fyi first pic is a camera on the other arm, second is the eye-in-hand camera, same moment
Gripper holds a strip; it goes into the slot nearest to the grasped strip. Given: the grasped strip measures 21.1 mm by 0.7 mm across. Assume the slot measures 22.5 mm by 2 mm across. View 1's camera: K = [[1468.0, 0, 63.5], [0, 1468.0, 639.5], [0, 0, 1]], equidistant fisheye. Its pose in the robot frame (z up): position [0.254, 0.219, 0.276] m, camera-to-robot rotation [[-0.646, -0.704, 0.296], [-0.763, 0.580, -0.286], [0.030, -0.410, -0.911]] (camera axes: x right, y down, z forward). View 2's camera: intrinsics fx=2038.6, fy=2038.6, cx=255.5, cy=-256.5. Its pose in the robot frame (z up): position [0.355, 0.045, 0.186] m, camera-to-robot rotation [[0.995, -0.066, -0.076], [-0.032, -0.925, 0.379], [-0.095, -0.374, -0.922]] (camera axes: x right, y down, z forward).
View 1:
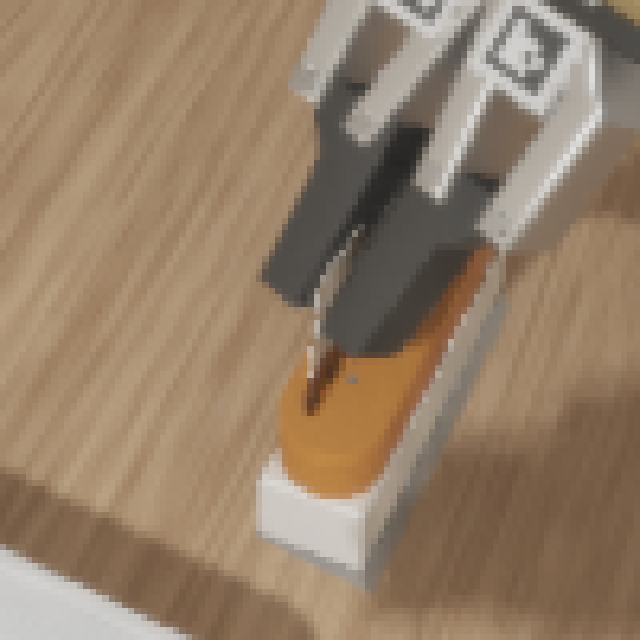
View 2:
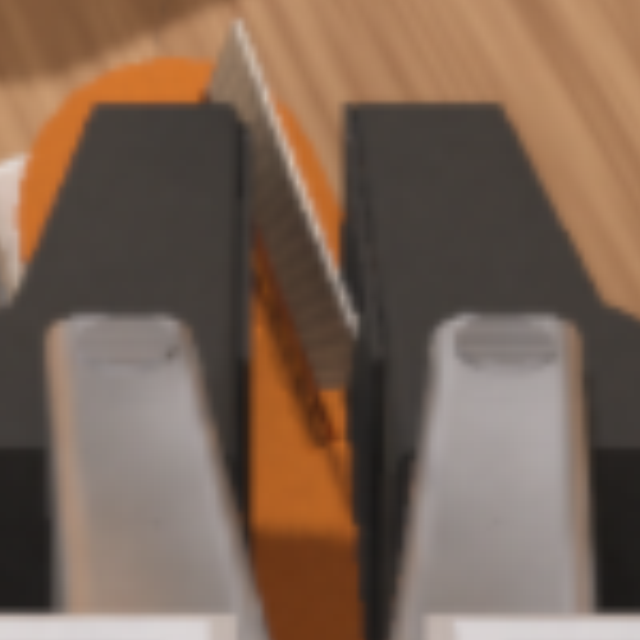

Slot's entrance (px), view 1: (333, 373)
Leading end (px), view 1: (326, 379)
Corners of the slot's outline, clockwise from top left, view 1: (350, 334), (359, 337), (315, 415), (306, 412)
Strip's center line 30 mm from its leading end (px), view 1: (341, 265)
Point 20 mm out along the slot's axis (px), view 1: (333, 307)
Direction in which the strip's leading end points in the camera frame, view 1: [0.04, 0.57, 0.82]
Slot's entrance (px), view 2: (263, 293)
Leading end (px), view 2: (252, 247)
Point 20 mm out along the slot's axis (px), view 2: (291, 229)
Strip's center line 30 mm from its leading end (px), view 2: (297, 204)
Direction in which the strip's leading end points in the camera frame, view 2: [-0.09, 0.32, 0.94]
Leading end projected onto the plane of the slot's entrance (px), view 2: (250, 252)
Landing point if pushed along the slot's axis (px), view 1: (326, 384)
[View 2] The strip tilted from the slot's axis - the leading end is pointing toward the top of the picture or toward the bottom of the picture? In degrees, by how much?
Up, 8°
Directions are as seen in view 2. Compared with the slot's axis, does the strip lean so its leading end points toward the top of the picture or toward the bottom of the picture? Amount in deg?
Up, 8°
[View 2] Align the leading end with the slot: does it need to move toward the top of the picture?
No
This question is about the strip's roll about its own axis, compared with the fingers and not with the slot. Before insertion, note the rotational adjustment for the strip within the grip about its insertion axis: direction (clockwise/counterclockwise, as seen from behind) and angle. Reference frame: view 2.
Clockwise, 21°
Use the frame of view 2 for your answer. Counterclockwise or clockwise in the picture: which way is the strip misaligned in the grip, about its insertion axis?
counterclockwise
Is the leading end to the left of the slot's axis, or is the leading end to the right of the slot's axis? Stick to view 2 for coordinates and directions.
Left
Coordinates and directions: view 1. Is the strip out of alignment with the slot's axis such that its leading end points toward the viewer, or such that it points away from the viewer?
Toward
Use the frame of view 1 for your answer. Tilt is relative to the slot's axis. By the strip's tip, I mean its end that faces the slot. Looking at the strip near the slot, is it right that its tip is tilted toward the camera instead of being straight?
Yes
